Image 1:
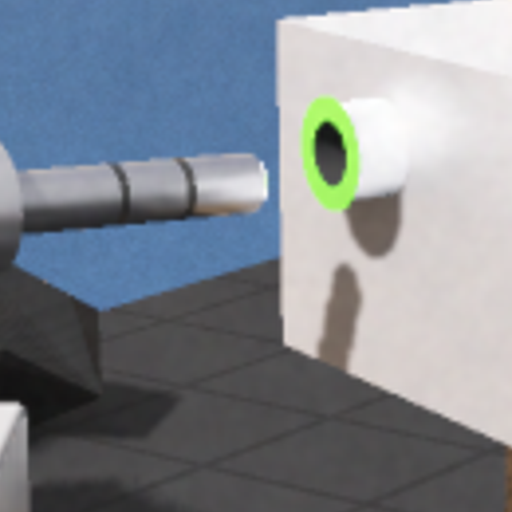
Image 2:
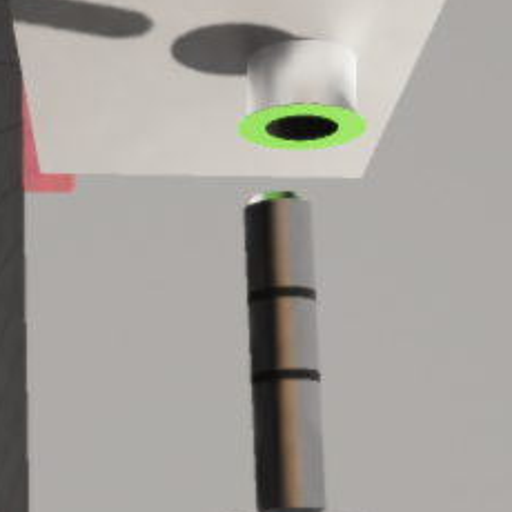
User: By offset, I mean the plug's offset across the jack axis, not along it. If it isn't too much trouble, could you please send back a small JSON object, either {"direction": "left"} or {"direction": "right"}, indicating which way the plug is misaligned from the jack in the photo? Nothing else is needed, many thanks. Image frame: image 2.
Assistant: {"direction": "left"}
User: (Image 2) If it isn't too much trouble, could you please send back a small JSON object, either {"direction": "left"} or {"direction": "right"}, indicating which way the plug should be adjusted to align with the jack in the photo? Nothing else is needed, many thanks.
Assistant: {"direction": "right"}
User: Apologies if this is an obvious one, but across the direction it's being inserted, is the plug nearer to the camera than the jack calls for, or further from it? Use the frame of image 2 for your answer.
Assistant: nearer
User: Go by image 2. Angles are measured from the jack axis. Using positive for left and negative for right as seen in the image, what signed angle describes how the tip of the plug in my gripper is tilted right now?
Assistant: 2°
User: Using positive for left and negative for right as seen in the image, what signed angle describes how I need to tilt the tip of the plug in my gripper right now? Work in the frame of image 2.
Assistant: -2°
